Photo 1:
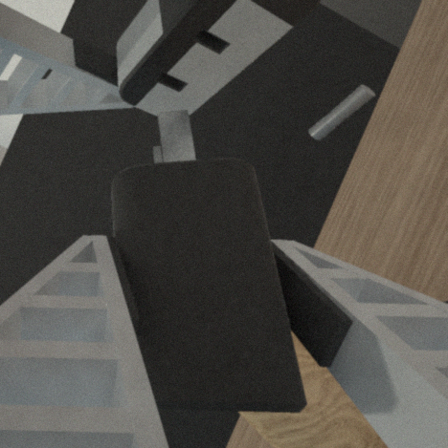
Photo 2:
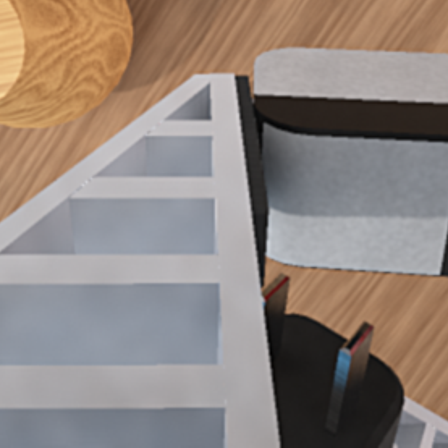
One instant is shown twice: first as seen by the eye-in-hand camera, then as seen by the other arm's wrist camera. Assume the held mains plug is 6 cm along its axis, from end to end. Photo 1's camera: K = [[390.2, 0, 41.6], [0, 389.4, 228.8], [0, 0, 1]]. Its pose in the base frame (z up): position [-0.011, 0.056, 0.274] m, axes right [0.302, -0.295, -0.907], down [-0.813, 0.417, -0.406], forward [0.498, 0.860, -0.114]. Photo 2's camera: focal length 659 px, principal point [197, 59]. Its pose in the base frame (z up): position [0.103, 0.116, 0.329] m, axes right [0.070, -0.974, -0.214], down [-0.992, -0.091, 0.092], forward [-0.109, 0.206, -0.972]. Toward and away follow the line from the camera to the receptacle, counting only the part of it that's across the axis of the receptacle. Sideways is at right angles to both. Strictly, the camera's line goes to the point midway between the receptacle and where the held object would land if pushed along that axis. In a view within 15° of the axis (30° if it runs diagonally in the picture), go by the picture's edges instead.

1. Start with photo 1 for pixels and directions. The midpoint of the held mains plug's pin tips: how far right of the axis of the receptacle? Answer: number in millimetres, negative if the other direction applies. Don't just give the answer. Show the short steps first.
Leading end at [168, 130], receptacle at [190, 63]
Gap along the axis ≈ 13.7 mm
Pushed straight in, it lands at [163, 88]
Its miss has a component of 30.5 px left
Scale that way ≈ 4.48 px/mm
Offset = 30.5 / 4.48 = 6.8 mm
=> -6.8

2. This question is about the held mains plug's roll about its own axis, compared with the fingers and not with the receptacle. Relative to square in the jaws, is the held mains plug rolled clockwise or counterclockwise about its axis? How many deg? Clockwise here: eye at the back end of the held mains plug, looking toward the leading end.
Counterclockwise, 10°

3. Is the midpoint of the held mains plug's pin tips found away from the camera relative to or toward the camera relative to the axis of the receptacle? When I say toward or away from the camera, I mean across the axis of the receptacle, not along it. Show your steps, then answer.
Photo 1: leading end at [168, 130], receptacle at [190, 63]
Photo 2: leading end at [313, 309], receptacle at [393, 222]
Let g be the gap along the axis, d the offset away from photo 1's camera, and s the offset to the right in photo 1
s ≈ -6.8 mm
In photo 1 it looks 13.0 mm out along the axis: 0.68 g + 0.74 d + 0.04 s = 13.0
In photo 2 it looks 12.9 mm out along the axis: 0.83 g - 0.3 d - 0.46 s = 12.9
Solving: g = 13.7 mm, d = 5.3 mm
=> Away

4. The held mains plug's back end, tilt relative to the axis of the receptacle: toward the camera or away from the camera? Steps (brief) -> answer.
If it were straight, the held mains plug would be seen about 50° from end-on
It's seen about 54° from end-on
Its back end leans 54 - 50 = 4° away from the camera, so its leading end points toward the camera
=> Away

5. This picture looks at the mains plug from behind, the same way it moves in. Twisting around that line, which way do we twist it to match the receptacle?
Clockwise.

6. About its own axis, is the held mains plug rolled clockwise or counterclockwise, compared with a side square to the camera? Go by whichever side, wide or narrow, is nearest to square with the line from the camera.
Clockwise
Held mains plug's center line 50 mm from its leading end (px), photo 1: [197, 352]
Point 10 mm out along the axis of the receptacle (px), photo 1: [195, 94]
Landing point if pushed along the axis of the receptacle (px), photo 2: [322, 220]
